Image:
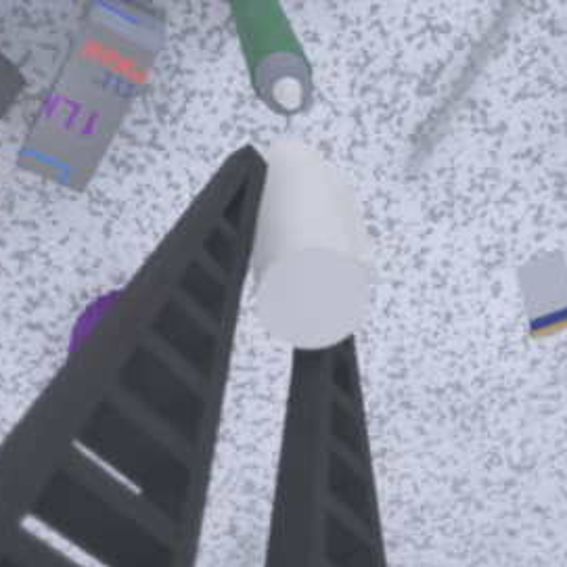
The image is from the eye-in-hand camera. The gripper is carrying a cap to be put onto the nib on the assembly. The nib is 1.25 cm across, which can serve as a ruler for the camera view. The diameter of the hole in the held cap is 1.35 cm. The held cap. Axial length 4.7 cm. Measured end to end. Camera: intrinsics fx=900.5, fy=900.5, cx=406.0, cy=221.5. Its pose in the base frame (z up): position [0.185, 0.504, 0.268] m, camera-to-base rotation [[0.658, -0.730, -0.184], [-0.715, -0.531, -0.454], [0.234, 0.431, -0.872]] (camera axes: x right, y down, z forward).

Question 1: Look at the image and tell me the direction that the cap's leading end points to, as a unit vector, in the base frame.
[0.00, -0.07, -1.00]
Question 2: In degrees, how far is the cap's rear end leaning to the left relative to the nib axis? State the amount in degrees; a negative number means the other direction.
2
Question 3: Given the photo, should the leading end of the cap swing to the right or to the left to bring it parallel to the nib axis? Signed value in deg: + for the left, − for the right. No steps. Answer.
2
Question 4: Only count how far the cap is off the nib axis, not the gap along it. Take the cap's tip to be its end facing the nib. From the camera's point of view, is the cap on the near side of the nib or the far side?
The far side.
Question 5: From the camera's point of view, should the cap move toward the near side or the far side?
Toward the near side.
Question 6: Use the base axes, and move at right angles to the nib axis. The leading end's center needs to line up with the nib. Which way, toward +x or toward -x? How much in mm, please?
7 mm +x
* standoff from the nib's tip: 27 mm
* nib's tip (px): [291, 101]
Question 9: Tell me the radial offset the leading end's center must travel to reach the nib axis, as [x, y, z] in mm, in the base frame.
[7.5, 1.4, 0.0]
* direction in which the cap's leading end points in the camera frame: [-0.19, -0.39, 0.90]
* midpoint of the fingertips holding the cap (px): [287, 203]
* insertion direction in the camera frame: [-0.23, -0.43, 0.87]
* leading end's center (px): [289, 181]
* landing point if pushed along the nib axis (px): [274, 131]
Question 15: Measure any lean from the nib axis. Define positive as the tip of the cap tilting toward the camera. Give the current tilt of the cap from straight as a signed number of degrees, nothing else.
-3
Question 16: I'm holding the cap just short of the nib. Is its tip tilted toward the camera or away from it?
Away from the camera.
